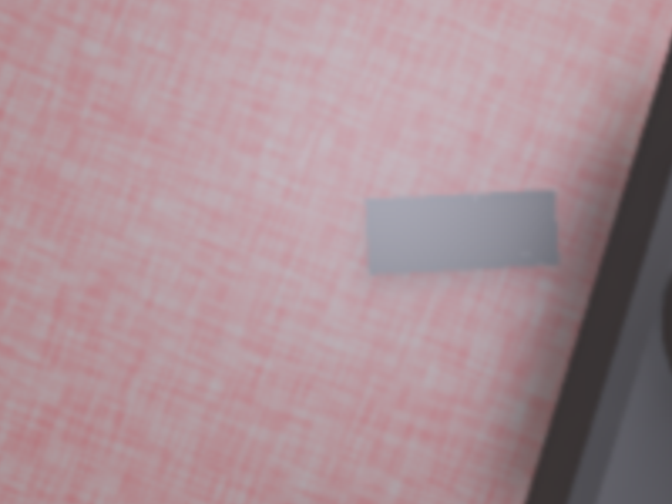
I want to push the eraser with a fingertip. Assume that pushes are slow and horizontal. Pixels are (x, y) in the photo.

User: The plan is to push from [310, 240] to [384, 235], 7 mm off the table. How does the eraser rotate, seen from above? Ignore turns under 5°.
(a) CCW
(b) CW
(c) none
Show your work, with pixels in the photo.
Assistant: In the photo, it goes mostly right.
The center of mass is at [460, 231].
The push's line passes through the center of mass.
Pushing right, through the center of mass, slides it with almost no turn.
Answer: c
